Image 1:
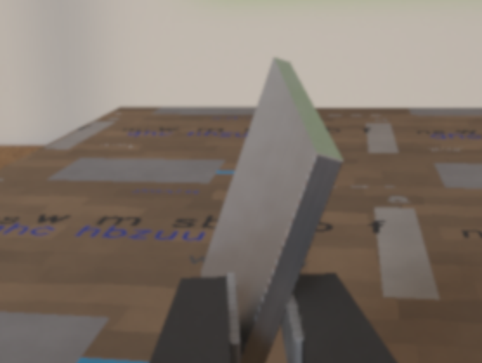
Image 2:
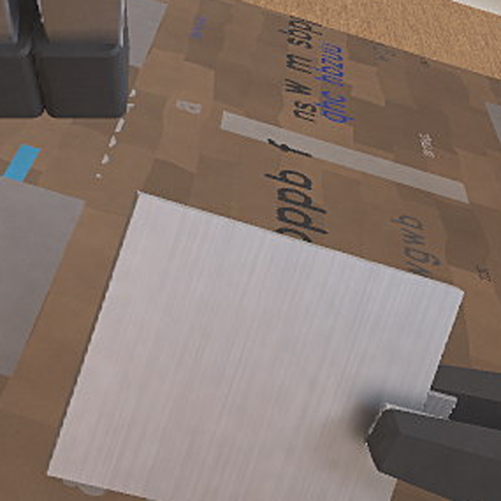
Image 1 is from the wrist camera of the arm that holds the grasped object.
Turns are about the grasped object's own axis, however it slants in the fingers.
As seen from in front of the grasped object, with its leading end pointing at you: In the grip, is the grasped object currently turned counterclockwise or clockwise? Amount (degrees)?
Counterclockwise, 19 degrees
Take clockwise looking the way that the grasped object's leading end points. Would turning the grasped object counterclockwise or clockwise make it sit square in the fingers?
Counterclockwise
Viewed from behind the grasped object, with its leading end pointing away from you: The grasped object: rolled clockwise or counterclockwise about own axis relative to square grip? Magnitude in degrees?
Clockwise, 19 degrees
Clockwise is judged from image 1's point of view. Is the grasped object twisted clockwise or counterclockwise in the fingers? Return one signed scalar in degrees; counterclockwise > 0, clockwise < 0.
-19
